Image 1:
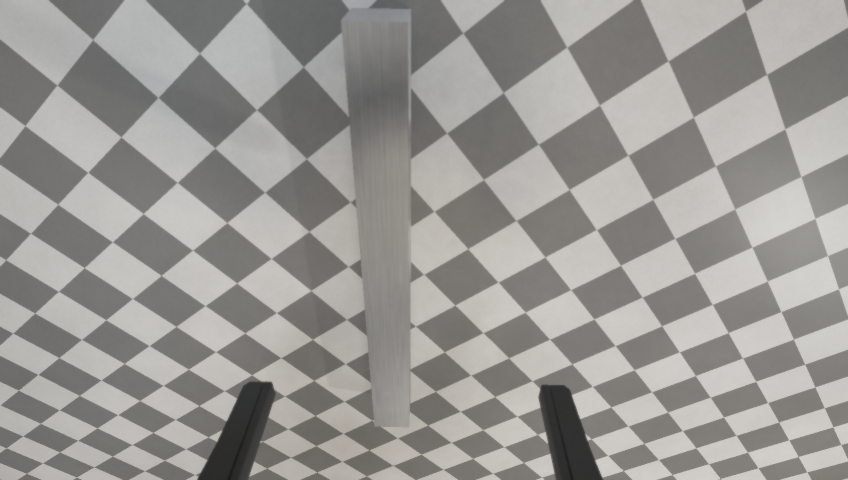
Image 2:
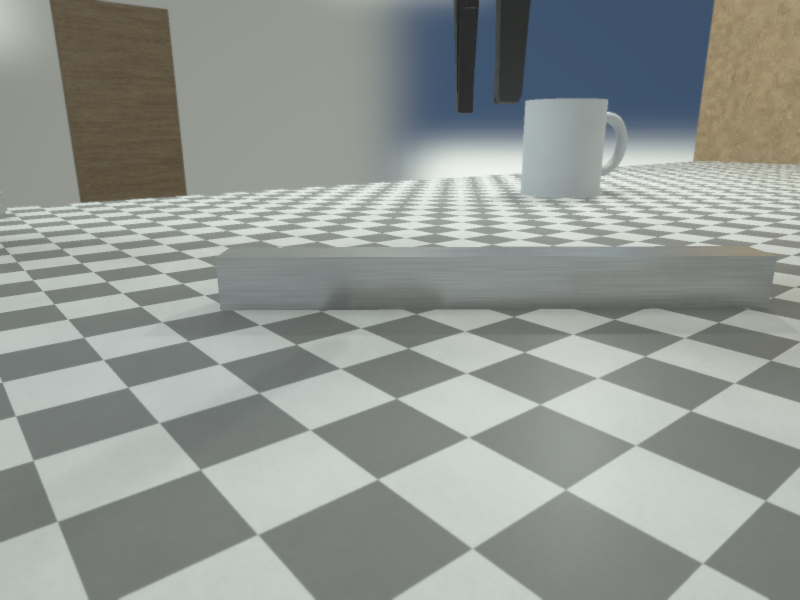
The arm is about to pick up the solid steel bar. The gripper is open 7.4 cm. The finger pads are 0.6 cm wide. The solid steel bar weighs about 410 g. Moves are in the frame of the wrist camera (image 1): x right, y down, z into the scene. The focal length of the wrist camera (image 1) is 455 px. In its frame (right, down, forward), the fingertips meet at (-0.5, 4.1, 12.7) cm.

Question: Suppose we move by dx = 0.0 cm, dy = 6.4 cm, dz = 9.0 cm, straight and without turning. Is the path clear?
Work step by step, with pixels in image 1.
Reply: Path of the gripper's tip: (406, 388) to (413, 461)
Height above the table: 6.3 cm to 2.9 cm
Nothing is in the way.
Answer: Yes.
